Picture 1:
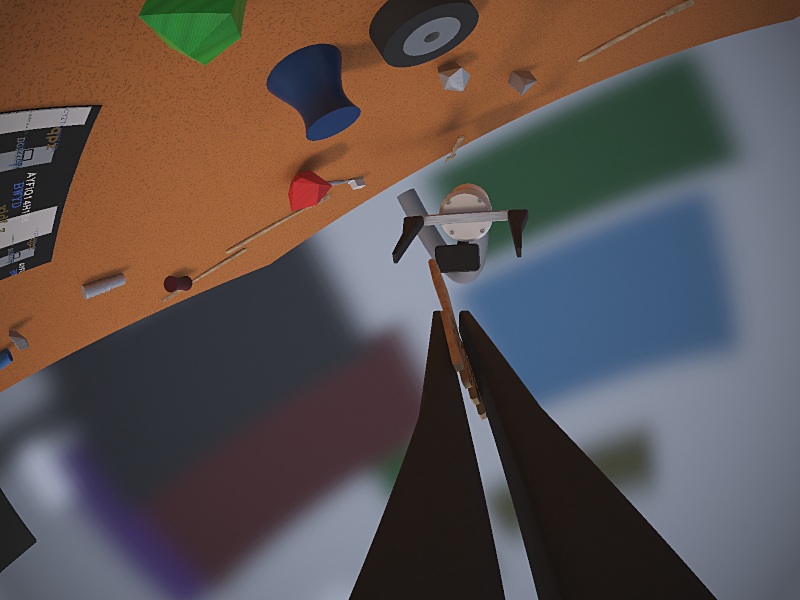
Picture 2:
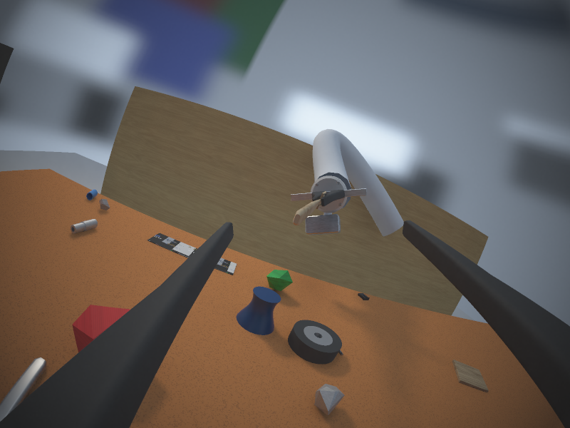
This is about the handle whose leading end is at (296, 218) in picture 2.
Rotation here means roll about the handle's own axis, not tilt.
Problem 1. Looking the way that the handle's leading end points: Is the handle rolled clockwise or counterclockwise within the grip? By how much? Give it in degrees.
27 degrees counterclockwise
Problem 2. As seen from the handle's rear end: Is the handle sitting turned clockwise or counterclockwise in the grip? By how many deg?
27 degrees counterclockwise
